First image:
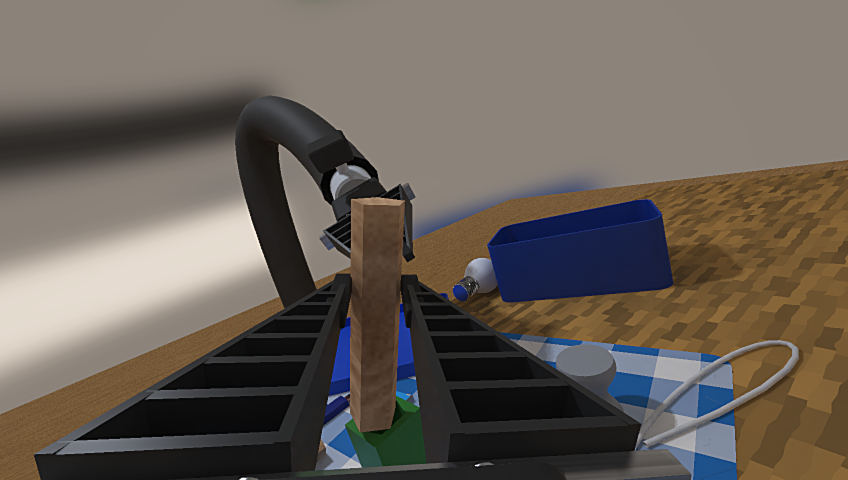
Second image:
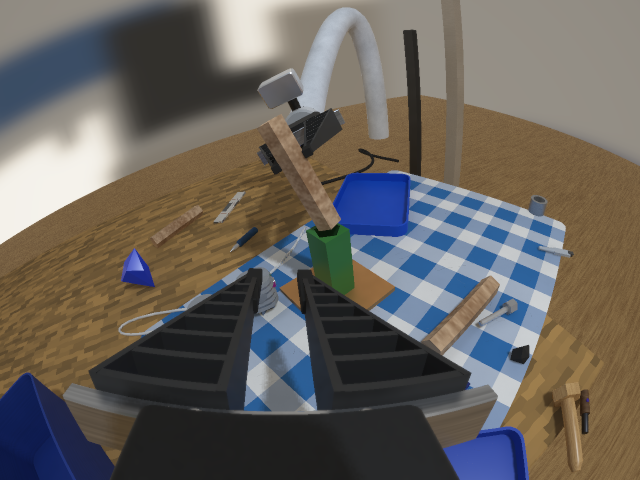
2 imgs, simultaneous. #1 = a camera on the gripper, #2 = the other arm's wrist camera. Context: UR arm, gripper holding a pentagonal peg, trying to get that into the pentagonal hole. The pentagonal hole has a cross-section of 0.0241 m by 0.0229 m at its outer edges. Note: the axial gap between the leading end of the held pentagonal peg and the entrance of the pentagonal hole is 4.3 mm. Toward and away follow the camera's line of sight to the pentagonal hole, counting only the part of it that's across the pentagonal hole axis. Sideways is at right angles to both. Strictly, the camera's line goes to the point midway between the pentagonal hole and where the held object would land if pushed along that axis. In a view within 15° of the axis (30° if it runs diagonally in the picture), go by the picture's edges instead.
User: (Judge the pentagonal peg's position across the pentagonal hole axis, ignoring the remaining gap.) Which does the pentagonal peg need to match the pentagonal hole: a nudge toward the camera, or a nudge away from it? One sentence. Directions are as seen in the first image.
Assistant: It needs a nudge away from the camera.
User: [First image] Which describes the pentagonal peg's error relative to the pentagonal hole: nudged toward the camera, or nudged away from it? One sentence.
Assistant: It's nudged toward the camera.
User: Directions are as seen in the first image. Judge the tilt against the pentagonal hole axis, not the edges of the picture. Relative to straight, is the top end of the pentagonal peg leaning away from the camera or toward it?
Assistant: It leans 10 degrees toward the camera.
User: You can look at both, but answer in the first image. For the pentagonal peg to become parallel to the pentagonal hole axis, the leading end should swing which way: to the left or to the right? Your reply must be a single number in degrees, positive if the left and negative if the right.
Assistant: -18
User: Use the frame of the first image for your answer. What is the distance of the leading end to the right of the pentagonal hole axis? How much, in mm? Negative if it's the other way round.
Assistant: -3
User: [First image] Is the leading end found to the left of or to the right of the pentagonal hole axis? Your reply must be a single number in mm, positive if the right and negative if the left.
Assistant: -3
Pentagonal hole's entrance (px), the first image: x=381, y=416
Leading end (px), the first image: x=373, y=415
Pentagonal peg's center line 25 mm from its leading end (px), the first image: x=374, y=370
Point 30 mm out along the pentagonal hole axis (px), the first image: x=362, y=363
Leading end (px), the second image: x=329, y=223
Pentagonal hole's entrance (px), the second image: x=327, y=230
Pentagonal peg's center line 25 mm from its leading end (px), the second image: x=316, y=201
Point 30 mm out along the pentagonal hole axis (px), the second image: x=322, y=200
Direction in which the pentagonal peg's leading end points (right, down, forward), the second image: [0.47, 0.76, 0.45]
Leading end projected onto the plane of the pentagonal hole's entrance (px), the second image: x=330, y=227
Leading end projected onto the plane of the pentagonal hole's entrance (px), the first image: x=376, y=422
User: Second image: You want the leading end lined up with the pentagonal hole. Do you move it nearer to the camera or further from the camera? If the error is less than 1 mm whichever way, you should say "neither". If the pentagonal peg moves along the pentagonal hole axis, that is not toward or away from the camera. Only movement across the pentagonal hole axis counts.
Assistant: Nearer
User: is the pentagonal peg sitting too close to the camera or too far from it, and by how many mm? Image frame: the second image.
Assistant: too far from the camera, 3 mm
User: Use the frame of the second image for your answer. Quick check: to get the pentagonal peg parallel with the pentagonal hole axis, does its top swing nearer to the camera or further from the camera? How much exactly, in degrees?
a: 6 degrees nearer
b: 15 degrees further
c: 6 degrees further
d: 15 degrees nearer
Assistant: a
